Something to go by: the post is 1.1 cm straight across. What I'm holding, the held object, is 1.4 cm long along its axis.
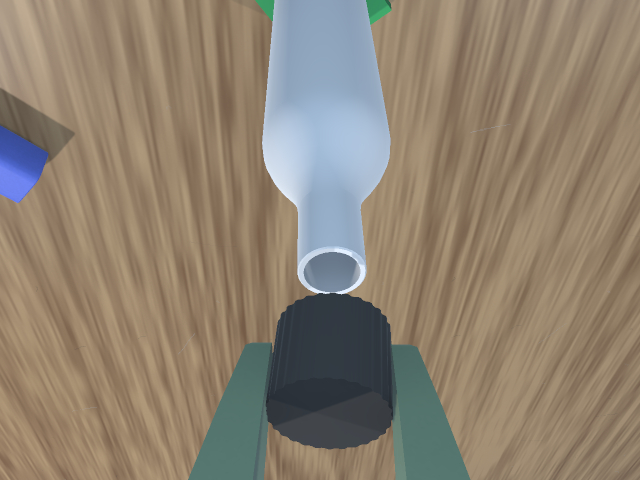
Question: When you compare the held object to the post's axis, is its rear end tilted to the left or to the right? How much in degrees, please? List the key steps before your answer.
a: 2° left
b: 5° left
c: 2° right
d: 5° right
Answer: Leading end at [333, 331]
10 mm back along its center line: [330, 389]
If it were straight, that would be at [336, 389]
The difference has a component of 6.1 px to the left
At about 7.45 px/mm, that's 6.1 / 7.45 = 0.8 mm
Its rear end leans asin(0.8 / 10) = 5° that way, so its leading end points to the right
So: b

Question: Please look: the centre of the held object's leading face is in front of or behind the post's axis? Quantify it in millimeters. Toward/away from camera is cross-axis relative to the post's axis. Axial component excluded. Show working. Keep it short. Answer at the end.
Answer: Leading end at [333, 331], post at [332, 272]
Gap along the axis ≈ 11.3 mm
Pushed straight on, it lands at [331, 276]
Its miss has a component of 3.7 px away from the viewer
Scale that way ≈ 4.46 px/mm
Offset = 3.7 / 4.46 = 0.8 mm
So: behind, 0.8 mm

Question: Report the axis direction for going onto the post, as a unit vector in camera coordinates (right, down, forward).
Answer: [-0.02, -0.67, 0.74]

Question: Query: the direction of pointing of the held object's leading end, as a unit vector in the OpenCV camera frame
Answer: [0.06, -0.67, 0.74]

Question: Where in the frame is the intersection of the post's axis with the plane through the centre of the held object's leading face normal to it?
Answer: [334, 327]
